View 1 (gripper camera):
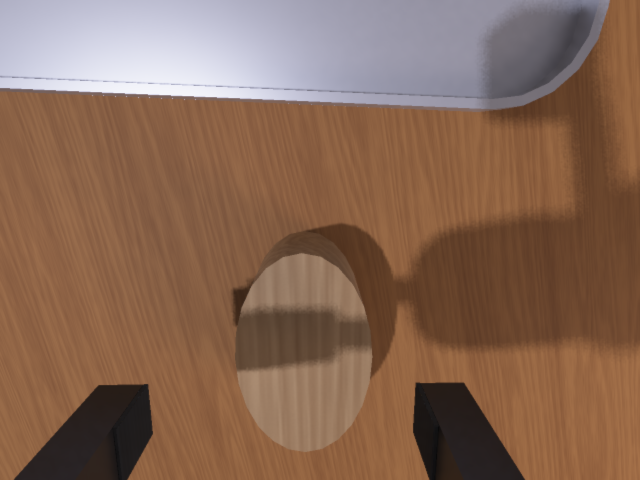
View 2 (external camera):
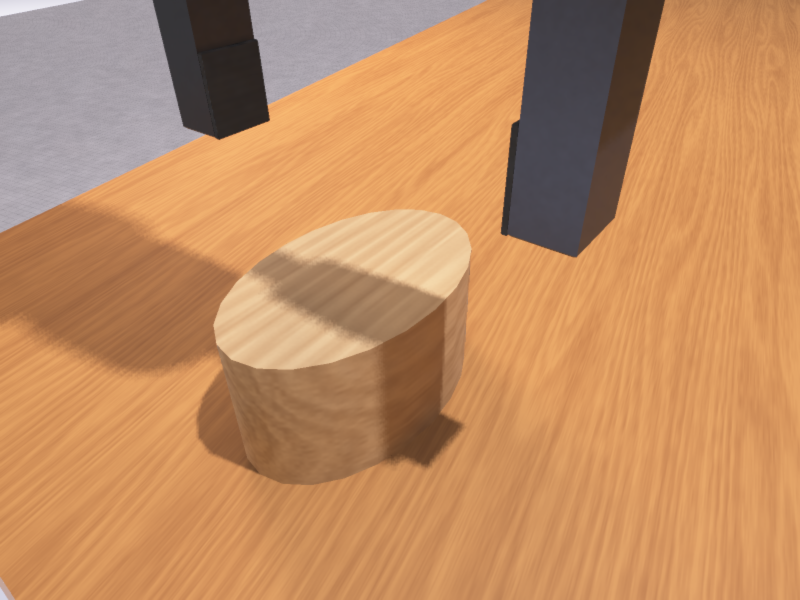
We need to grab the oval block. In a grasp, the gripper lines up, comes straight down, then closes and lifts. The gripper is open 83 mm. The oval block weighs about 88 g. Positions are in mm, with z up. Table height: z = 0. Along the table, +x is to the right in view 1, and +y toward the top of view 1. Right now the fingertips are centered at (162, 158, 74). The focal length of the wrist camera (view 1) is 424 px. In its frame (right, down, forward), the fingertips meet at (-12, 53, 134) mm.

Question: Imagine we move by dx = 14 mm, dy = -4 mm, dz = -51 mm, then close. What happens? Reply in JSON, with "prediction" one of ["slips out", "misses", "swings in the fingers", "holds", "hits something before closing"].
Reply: {"prediction": "holds"}

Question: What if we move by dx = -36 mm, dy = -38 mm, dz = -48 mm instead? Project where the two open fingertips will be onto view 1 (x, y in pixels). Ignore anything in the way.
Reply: (116, 419) and (303, 418)

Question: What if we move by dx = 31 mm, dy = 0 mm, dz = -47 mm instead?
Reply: (266, 341) and (462, 340)

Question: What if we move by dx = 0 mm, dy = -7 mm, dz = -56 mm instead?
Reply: (199, 348) and (384, 347)

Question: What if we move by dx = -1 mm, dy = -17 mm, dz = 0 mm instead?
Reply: (152, 455) and (408, 453)

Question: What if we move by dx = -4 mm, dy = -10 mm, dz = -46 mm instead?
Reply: (184, 362) and (379, 361)

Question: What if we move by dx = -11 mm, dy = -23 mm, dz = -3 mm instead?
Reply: (128, 465) and (376, 462)

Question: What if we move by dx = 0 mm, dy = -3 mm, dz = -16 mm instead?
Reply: (168, 388) and (403, 387)
